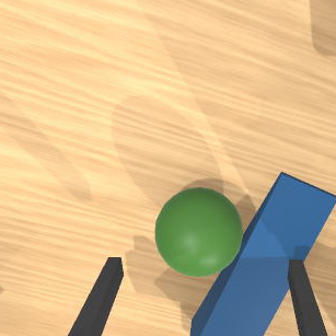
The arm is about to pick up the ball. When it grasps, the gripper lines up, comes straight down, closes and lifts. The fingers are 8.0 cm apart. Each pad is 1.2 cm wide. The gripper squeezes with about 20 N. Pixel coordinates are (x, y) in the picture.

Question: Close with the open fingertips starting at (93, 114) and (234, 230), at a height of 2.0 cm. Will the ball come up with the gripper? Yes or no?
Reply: No
